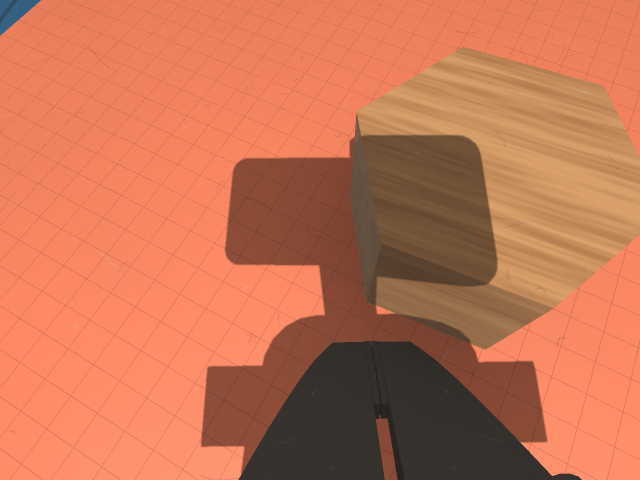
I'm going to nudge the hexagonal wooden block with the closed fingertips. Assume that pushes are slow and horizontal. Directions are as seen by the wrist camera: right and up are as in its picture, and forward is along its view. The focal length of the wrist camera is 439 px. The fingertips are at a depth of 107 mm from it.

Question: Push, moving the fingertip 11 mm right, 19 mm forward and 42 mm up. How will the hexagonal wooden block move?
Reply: It slides, and turns clockwise by about 25° (seen from above).
